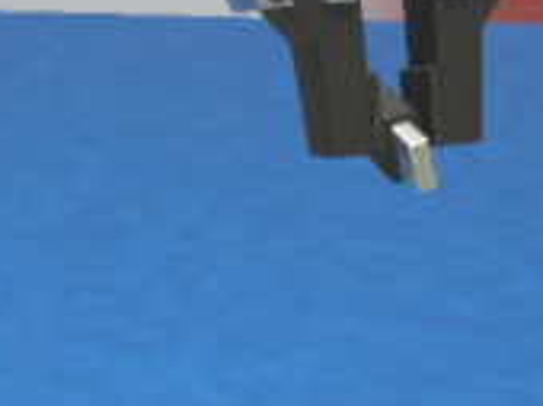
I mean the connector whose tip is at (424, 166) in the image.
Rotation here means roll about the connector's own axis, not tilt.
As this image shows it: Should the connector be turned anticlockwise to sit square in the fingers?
no

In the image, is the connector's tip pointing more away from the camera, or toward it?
toward

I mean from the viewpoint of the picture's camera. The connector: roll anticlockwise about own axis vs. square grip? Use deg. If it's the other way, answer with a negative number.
15.2

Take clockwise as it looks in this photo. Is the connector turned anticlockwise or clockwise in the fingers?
anticlockwise

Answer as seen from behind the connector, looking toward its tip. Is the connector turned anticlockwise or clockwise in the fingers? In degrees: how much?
15.2° clockwise
